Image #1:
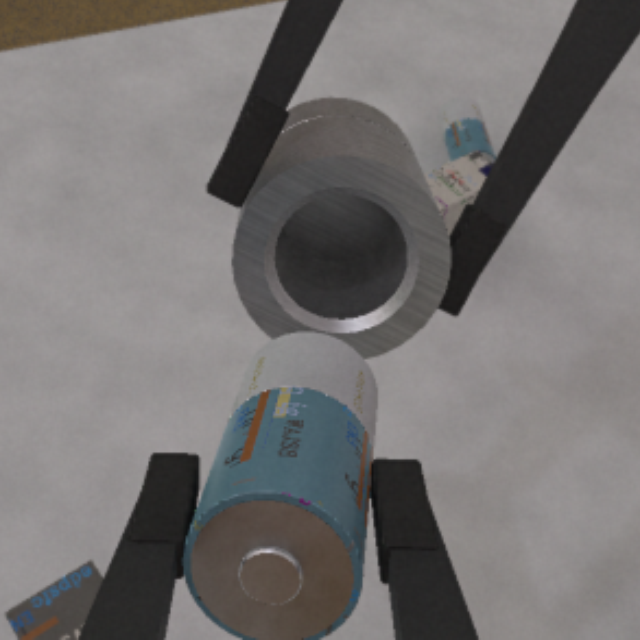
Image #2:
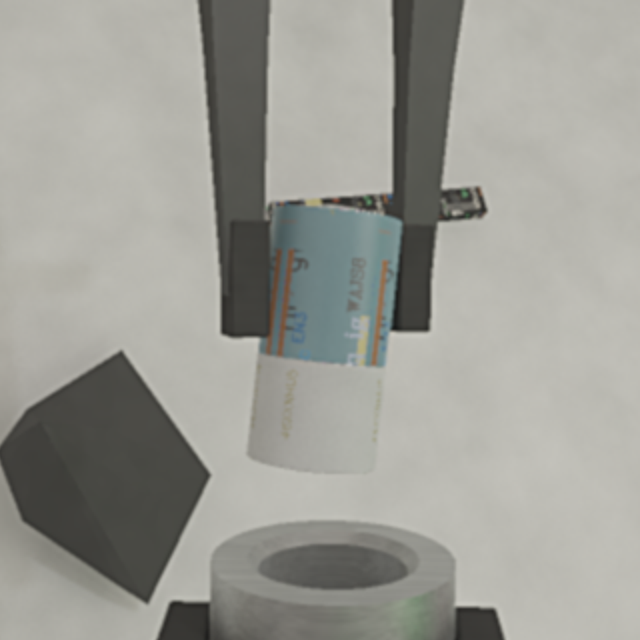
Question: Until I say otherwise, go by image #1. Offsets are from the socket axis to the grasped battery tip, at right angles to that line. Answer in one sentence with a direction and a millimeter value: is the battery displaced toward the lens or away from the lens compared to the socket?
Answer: It is displaced 21.9 mm away from the lens.

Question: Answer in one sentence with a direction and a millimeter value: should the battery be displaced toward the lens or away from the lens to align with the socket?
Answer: It should be displaced 21.9 mm toward the lens.

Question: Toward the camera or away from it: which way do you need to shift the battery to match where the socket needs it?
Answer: Toward

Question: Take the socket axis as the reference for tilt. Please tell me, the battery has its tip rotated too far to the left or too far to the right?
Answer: Too far to the right.

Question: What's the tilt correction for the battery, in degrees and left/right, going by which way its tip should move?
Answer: 7° left

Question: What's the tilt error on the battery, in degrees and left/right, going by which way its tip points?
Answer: 7° right

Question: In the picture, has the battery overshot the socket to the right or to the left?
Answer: It has overshot to the left.

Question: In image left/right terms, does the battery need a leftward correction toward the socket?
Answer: No
